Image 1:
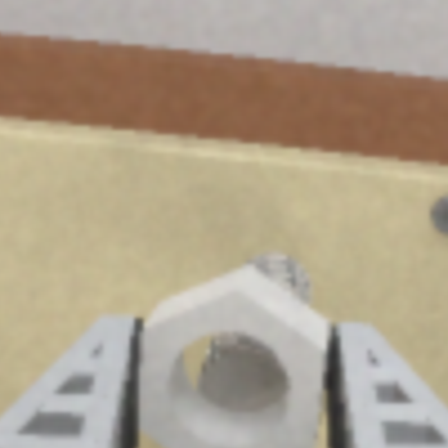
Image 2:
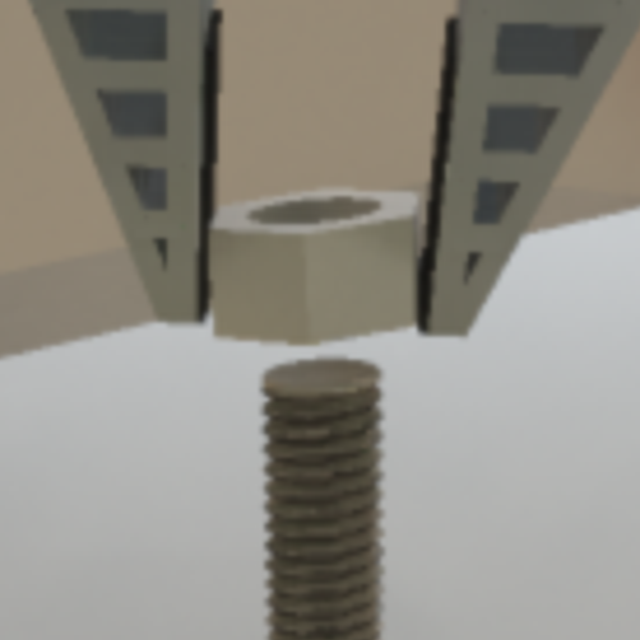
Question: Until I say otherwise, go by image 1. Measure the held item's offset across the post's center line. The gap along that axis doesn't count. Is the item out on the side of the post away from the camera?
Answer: No

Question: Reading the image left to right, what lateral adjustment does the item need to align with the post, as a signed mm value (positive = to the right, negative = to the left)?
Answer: +2 mm

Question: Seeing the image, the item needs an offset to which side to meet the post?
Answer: The right

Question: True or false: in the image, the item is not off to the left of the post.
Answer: False
